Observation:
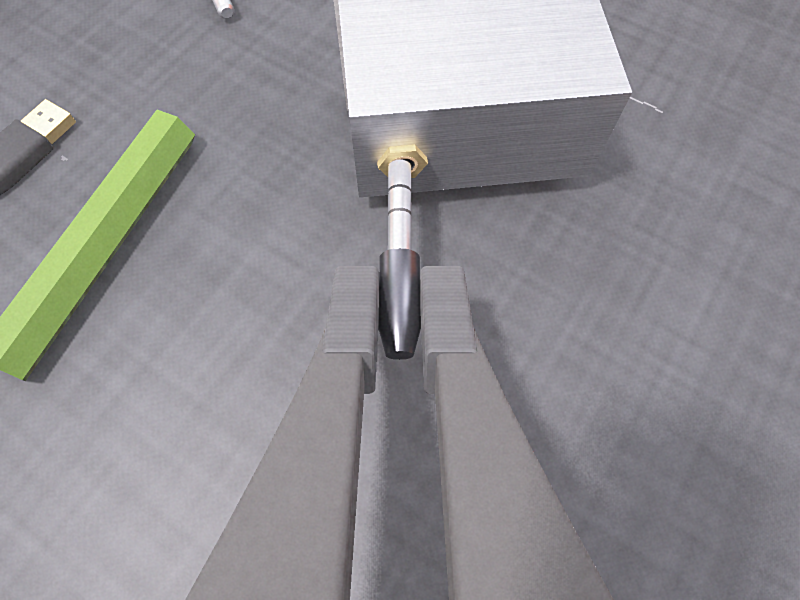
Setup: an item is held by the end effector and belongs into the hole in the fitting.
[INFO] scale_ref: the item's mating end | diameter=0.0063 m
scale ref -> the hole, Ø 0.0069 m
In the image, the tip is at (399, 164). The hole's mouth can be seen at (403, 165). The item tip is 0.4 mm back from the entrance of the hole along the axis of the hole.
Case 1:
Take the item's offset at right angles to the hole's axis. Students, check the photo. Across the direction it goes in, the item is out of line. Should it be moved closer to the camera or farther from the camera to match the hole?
Farther

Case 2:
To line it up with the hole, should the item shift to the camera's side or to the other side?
the other side

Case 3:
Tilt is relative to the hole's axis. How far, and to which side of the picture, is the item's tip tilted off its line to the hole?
6° to the right

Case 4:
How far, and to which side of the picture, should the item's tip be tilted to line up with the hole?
6° to the left
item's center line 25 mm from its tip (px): (399, 241)
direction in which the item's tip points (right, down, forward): [0.00, -0.92, 0.40]
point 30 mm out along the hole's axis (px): (415, 258)
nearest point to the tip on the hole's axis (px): (403, 167)
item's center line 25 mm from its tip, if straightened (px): (410, 240)
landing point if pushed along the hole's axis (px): (399, 162)
